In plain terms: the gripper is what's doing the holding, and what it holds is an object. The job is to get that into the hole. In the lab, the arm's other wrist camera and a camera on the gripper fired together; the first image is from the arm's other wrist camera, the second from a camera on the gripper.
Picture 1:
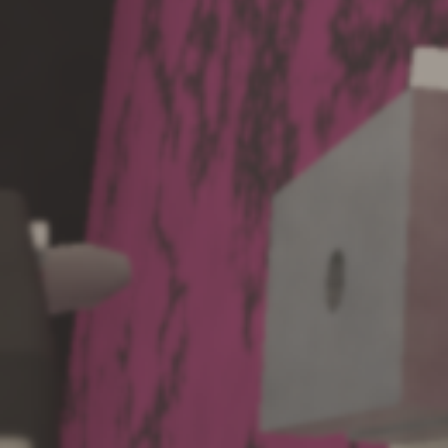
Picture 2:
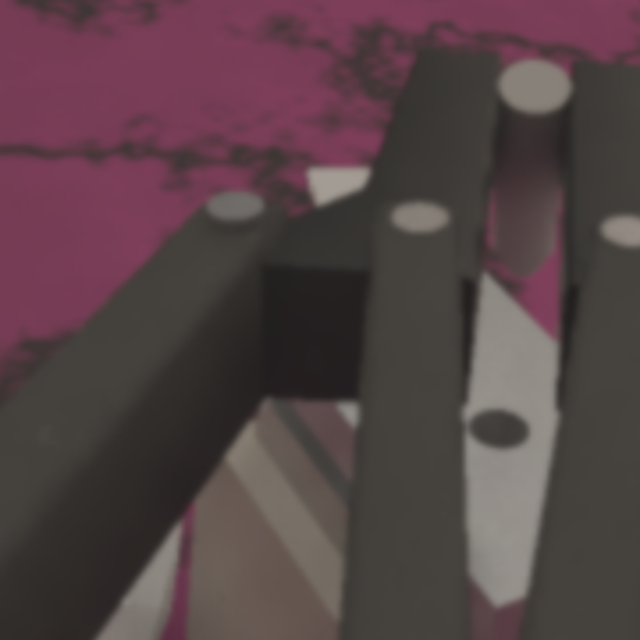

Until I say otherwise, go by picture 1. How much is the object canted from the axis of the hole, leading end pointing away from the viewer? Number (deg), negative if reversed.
18
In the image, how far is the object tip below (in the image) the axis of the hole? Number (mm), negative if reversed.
1
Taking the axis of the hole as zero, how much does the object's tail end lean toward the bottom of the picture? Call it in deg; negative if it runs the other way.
13
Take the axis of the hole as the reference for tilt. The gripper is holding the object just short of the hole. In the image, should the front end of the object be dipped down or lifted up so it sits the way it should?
down
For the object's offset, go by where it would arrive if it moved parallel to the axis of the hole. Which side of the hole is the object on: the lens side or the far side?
the lens side
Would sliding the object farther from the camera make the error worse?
No
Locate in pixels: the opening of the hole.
(335, 280)
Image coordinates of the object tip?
(123, 270)
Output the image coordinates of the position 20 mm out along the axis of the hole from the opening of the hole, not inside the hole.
(167, 263)
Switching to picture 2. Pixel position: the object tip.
(522, 264)
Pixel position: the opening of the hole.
(499, 428)
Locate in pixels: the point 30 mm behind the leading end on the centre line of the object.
(534, 89)
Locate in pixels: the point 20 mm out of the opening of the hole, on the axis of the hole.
(521, 293)
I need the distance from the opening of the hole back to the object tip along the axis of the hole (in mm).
25 mm
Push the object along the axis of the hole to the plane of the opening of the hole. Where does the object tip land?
(493, 437)
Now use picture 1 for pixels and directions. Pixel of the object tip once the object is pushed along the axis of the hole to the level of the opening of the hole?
(337, 291)
